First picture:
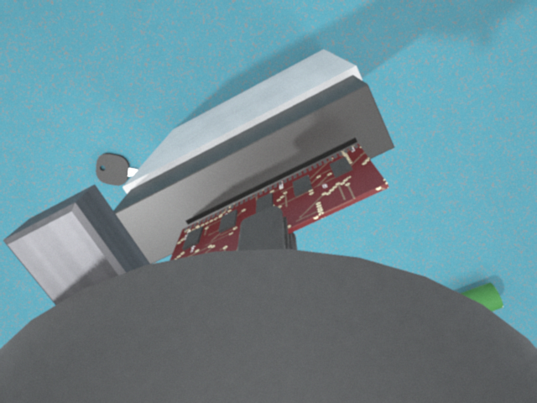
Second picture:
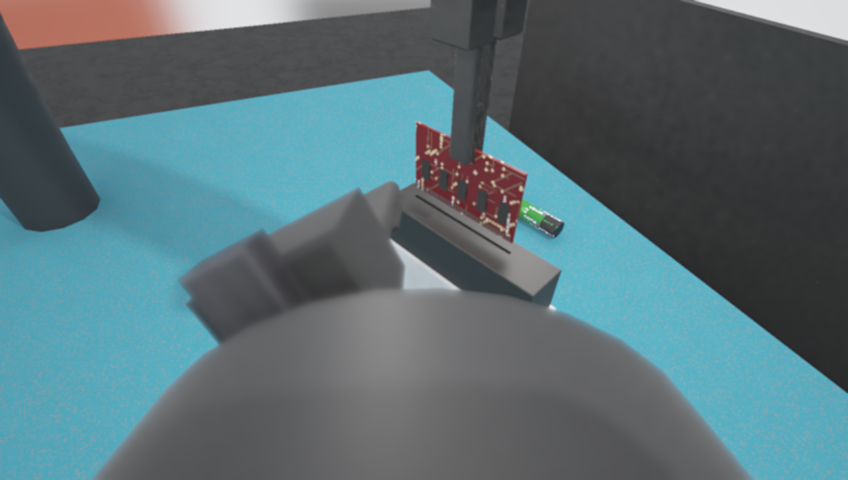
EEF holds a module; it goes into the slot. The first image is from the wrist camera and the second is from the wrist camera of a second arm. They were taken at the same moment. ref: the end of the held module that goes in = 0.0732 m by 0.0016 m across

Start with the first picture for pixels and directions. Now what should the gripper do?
It's lined up and straight, so push it straight in.
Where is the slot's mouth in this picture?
[268, 182]
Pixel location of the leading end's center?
[268, 189]
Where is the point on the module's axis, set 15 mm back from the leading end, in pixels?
[268, 204]
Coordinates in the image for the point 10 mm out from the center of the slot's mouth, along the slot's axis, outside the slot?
[268, 191]
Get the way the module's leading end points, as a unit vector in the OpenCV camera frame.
[0.00, -0.37, 0.93]
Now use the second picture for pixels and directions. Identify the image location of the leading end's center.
[460, 212]
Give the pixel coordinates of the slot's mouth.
[459, 222]
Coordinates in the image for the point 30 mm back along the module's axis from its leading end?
[464, 167]
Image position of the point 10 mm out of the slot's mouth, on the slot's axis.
[460, 208]
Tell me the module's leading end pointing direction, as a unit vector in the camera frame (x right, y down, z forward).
[-0.02, 0.74, 0.67]
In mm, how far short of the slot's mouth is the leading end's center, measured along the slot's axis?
7.4 mm
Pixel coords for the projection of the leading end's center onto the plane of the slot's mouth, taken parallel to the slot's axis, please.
[459, 222]
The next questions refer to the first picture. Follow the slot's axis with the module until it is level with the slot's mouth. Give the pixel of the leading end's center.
[268, 182]
